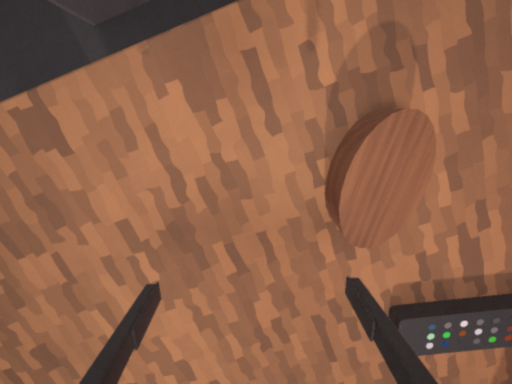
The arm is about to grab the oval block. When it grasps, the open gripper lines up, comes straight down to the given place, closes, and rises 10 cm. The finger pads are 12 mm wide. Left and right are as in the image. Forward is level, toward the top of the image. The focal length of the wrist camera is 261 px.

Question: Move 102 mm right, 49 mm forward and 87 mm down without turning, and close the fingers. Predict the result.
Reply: It's held firmly, and lifts cleanly.

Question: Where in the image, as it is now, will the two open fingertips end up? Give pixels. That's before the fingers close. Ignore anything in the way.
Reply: [307, 174] and [433, 171]

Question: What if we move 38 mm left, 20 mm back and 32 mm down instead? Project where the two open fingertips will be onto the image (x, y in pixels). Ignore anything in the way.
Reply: [124, 286] and [275, 281]

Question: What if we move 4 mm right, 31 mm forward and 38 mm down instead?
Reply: [178, 215] and [335, 211]

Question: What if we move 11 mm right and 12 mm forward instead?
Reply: [177, 272] and [365, 267]

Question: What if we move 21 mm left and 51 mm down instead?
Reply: [154, 247] and [295, 243]

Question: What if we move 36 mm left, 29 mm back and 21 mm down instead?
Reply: [122, 306] and [280, 301]

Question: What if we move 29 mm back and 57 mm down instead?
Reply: [186, 274] and [317, 270]

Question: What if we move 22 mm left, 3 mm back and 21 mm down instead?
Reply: [138, 273] and [301, 268]
